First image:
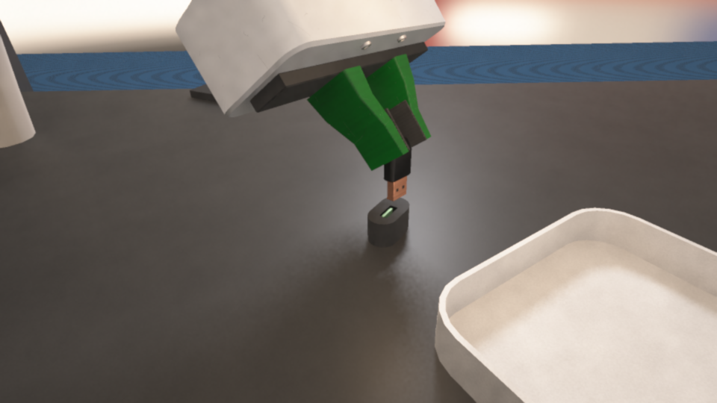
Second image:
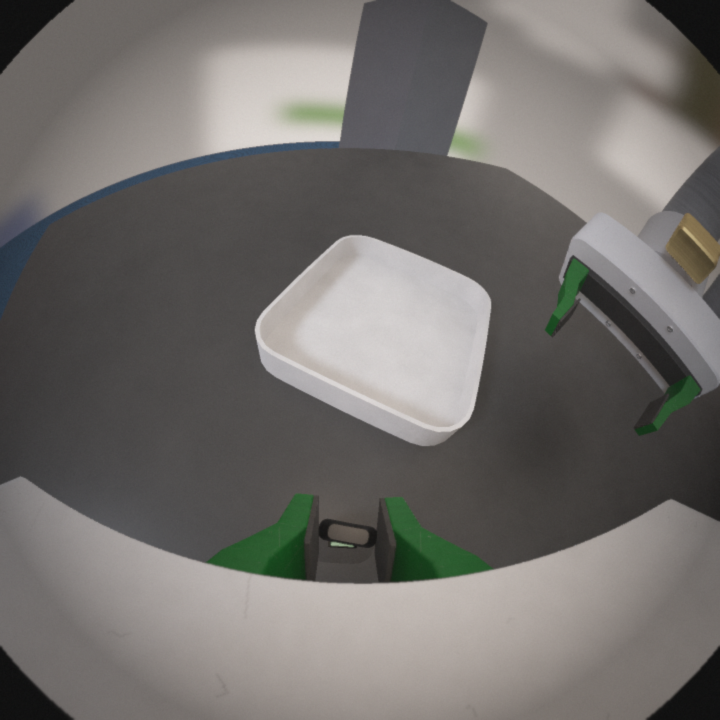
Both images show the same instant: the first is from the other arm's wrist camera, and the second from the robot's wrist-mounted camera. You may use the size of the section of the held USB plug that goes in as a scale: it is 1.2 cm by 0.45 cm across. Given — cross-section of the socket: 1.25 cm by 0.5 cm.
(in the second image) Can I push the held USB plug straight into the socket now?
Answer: Not yet. Swing the held USB plug's back end 5° right and 3° up in the image, pivoting on its tip. Turn it 8° counterclockwise, as seen from its back end. Shift the held USB plug 4.9 mm down in the image. Then slide it straight in.
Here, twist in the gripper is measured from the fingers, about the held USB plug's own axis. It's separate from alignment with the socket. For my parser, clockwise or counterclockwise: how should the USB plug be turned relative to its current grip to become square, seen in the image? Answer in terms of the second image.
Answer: counterclockwise
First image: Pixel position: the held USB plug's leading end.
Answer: (396, 196)
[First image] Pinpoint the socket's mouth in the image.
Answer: (388, 211)
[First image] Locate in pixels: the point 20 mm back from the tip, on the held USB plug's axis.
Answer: (397, 162)
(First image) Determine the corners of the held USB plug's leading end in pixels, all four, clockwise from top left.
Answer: (386, 199), (400, 191), (406, 194), (393, 201)
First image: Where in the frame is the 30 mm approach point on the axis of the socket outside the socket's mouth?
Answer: (389, 164)
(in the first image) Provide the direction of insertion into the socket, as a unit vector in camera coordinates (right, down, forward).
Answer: [0.02, 0.84, 0.54]
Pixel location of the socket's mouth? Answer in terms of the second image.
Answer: (342, 542)
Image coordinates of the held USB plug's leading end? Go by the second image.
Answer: (346, 531)
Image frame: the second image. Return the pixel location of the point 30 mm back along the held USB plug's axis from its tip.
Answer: (348, 534)
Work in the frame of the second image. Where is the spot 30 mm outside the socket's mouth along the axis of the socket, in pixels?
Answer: (351, 544)
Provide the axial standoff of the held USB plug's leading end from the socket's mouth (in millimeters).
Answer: 11.6 mm
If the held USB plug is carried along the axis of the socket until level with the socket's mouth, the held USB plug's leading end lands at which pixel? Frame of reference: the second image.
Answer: (343, 531)
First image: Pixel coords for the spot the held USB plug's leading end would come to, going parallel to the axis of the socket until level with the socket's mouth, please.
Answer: (396, 214)
